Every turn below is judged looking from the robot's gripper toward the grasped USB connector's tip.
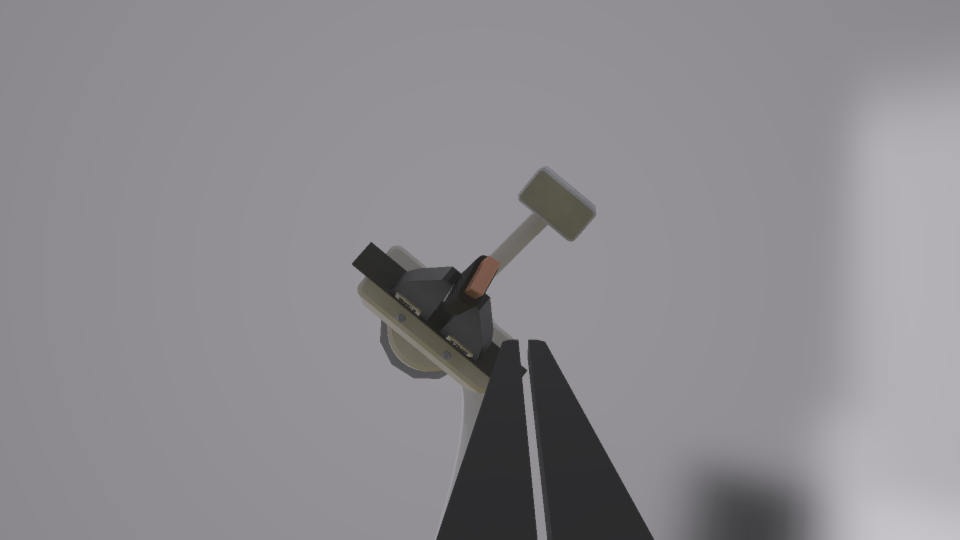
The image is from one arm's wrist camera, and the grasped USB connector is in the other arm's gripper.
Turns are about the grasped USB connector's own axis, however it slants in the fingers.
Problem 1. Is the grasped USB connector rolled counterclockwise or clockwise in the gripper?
clockwise
